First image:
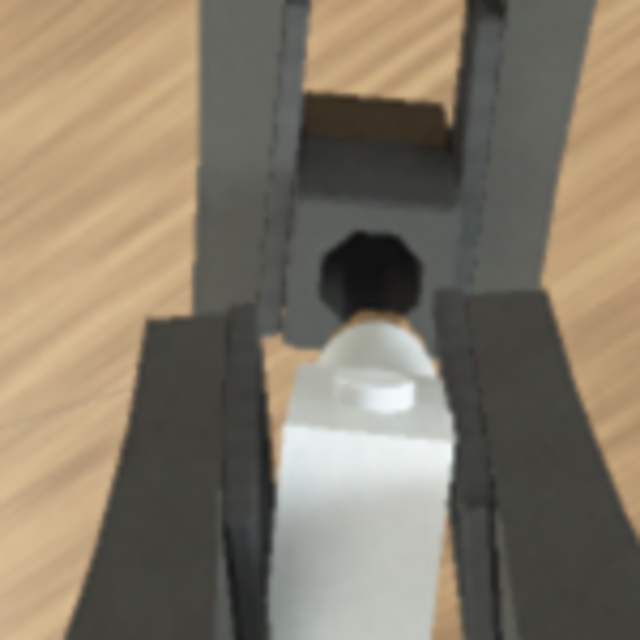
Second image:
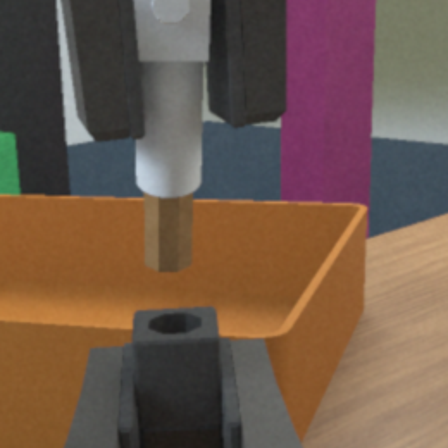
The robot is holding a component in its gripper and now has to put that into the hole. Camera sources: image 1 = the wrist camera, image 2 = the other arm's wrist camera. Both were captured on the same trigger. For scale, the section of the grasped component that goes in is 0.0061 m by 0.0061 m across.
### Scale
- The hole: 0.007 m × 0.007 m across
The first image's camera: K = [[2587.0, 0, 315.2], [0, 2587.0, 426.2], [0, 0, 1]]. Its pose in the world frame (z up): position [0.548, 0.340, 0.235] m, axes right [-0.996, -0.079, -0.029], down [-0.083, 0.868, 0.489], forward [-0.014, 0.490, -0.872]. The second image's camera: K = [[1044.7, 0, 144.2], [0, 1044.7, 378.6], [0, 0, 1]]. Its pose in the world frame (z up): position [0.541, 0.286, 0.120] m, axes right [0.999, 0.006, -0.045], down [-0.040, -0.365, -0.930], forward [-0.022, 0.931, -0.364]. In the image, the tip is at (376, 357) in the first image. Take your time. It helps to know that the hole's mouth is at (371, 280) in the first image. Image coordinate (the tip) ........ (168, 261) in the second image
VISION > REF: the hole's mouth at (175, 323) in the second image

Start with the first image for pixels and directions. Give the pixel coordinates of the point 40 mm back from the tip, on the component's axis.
(356, 547)

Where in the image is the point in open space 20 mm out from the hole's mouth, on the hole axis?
(376, 401)

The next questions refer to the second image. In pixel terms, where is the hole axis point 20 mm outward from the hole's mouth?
(166, 174)

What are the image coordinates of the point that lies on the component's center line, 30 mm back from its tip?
(169, 29)

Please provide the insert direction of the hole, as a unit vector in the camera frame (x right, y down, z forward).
[0.07, 0.90, 0.44]

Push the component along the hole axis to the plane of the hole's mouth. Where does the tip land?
(171, 316)

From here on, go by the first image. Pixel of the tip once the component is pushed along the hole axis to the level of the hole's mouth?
(374, 311)

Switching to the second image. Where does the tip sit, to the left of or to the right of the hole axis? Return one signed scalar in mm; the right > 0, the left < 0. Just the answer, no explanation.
-0.4

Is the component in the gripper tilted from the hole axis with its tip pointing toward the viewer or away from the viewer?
away

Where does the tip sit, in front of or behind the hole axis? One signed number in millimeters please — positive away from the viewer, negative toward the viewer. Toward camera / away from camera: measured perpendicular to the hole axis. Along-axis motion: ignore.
2.2

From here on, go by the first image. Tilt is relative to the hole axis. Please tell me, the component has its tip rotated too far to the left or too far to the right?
Too far to the right.

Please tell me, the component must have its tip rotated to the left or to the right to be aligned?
To the left.
